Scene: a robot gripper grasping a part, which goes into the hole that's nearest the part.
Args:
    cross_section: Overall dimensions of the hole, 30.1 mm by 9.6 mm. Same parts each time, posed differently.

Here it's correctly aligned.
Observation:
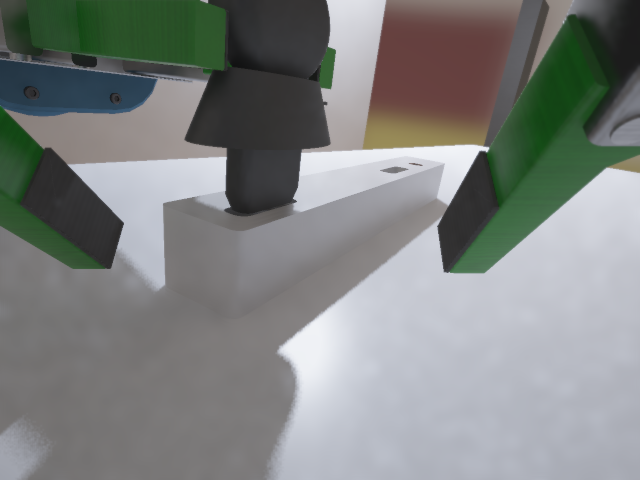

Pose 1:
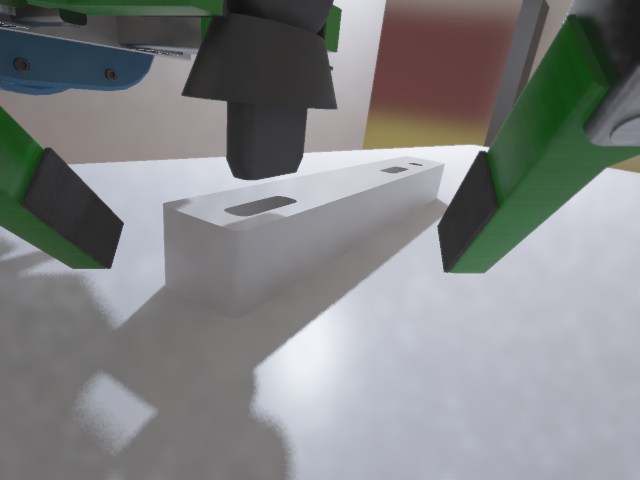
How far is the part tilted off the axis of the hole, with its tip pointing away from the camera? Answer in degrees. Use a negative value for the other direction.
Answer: 0

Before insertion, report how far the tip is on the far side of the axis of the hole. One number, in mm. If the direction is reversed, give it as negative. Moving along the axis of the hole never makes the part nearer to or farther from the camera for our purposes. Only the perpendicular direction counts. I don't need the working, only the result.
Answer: -3.8

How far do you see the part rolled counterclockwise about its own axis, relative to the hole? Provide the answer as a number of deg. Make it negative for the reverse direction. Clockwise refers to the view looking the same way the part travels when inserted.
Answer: 0

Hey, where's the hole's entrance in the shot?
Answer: (263, 205)

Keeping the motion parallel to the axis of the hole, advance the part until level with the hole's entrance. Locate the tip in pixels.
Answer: (264, 208)

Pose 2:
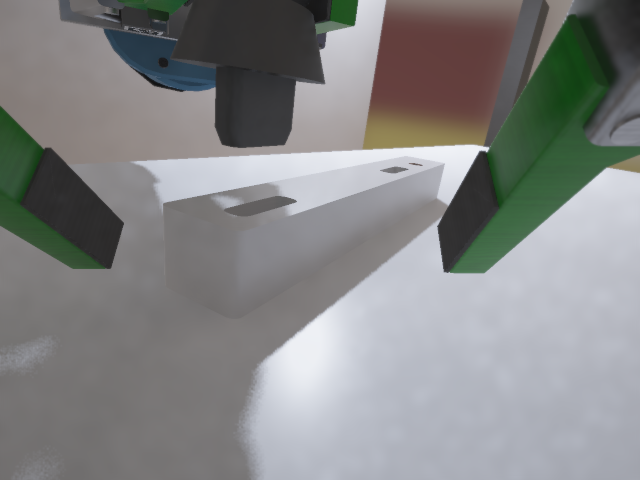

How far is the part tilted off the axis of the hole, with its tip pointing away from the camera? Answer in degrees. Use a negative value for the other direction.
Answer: 0

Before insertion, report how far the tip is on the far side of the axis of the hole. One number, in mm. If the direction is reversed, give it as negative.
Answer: +3.3

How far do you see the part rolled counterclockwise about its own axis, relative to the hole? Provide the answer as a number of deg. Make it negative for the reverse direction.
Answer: 0

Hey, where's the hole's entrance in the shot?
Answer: (263, 205)

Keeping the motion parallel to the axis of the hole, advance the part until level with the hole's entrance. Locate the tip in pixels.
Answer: (252, 201)

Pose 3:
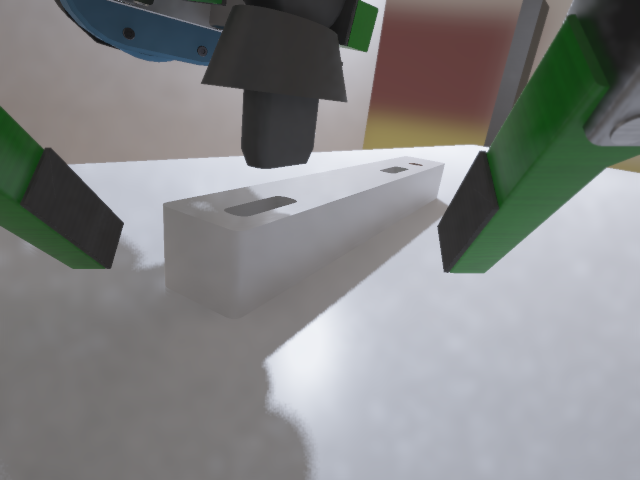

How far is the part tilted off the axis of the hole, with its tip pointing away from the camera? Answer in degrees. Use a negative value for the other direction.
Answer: 0

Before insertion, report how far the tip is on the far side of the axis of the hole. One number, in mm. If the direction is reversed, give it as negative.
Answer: +0.4

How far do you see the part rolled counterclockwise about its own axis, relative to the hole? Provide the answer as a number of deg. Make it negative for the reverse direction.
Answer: 0

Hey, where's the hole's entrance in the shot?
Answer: (263, 205)

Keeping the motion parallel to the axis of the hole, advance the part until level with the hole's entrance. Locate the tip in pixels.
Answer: (275, 205)

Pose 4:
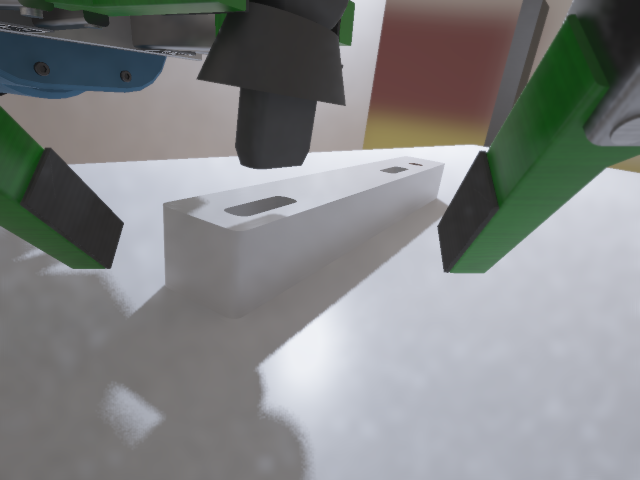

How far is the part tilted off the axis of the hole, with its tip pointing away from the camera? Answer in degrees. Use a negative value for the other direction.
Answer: 0

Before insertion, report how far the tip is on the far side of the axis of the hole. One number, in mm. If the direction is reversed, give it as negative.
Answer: -1.6

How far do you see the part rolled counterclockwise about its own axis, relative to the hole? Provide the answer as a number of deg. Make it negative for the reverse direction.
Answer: 0

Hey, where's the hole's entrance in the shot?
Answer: (263, 205)

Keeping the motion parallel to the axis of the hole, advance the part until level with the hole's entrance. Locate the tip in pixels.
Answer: (270, 207)

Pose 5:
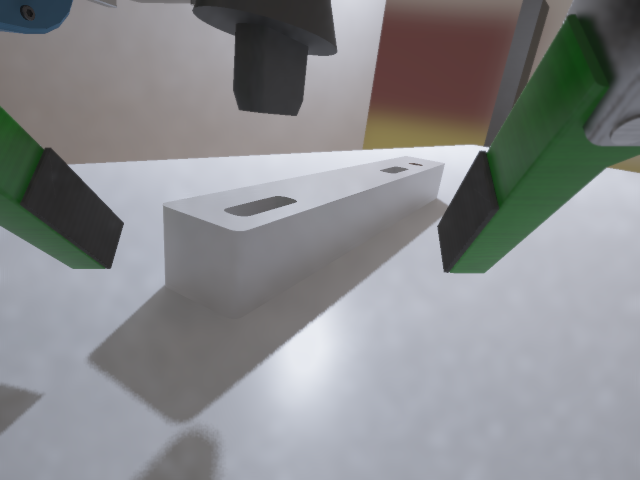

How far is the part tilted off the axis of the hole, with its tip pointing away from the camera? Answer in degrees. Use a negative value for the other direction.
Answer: -2

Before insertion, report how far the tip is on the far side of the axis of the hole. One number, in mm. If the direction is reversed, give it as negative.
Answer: -0.1

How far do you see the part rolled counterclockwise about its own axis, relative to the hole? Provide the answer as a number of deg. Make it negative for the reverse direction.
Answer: +8

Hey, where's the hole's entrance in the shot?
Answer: (263, 205)

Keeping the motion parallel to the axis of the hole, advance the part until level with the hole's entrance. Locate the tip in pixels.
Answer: (263, 205)

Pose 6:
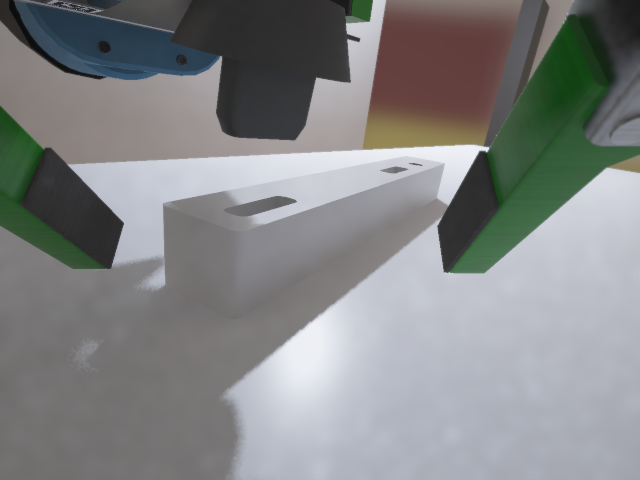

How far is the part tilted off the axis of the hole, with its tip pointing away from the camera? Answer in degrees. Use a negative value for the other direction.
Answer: +7

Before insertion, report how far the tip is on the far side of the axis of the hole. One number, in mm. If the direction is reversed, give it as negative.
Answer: +1.9

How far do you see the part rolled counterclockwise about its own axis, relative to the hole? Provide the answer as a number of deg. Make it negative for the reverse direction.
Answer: -16

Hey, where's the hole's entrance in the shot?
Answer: (263, 205)

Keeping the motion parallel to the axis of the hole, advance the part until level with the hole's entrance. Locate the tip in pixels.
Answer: (256, 203)

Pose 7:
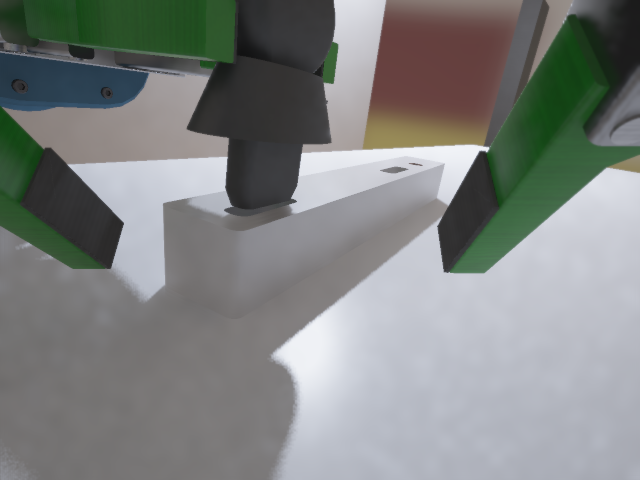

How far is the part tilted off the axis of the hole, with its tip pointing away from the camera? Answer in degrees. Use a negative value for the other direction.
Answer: -1

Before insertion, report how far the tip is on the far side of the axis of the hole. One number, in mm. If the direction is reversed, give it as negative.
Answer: -2.9

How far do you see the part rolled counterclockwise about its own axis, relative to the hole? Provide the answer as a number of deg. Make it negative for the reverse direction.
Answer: +3

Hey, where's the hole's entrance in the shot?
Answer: (263, 205)

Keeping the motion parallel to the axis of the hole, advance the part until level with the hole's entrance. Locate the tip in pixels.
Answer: (262, 207)
